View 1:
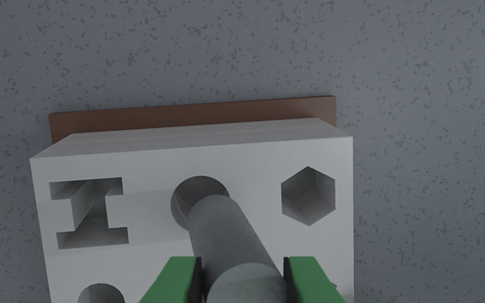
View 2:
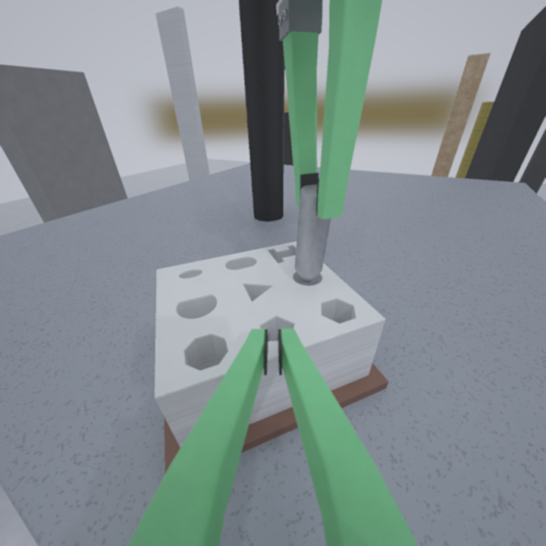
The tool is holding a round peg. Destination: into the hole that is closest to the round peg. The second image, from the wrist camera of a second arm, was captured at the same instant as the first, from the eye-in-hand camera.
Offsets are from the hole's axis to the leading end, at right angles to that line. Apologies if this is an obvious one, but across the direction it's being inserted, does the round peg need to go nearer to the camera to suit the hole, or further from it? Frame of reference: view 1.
nearer

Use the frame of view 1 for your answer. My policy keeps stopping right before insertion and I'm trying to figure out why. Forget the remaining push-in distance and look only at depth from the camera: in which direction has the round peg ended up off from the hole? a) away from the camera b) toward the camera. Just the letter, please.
a

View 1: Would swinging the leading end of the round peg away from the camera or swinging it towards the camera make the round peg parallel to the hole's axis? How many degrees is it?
0 degrees

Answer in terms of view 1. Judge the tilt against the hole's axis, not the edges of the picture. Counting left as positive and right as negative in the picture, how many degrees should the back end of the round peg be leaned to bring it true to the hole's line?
6°

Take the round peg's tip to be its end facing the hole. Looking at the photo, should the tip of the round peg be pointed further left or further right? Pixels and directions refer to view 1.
It should be pointed further right.

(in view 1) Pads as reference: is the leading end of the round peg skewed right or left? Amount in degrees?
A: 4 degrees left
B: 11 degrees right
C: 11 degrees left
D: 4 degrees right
C

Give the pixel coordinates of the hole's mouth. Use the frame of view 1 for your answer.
(200, 205)

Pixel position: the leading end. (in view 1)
(211, 211)

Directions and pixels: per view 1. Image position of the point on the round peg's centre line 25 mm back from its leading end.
(219, 230)

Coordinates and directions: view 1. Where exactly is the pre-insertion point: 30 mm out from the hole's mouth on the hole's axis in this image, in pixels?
(200, 229)

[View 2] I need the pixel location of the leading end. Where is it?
(306, 279)

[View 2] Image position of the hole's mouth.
(307, 277)

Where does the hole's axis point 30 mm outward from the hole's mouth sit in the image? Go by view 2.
(309, 248)

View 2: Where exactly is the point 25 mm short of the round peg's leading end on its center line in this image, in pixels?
(309, 257)

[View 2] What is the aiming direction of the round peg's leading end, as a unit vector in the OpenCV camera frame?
[-0.01, 0.77, 0.63]

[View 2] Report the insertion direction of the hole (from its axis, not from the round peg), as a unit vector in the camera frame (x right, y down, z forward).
[0.03, 0.84, 0.55]

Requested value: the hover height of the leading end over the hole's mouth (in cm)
0.1

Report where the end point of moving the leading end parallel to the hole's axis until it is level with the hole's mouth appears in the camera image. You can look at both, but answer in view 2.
(306, 280)

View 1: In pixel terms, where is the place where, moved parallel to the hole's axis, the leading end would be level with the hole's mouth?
(211, 210)

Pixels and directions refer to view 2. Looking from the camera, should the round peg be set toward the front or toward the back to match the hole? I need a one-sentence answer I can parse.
It should be set toward the back.

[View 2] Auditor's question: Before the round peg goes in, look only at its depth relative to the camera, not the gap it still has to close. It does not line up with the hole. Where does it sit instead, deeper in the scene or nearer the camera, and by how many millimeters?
Nearer the camera, 5 mm
